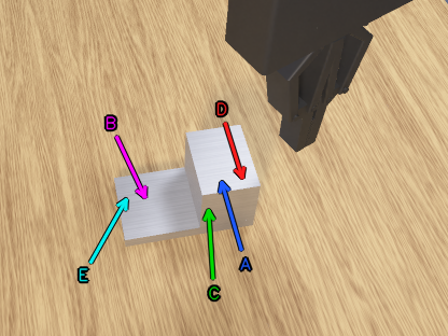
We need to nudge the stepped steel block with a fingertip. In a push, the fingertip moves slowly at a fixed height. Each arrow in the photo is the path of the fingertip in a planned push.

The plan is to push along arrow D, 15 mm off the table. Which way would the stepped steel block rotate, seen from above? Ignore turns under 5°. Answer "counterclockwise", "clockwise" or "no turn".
clockwise

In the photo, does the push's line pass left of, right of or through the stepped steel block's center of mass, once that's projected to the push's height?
Right of it

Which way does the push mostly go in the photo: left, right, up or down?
down
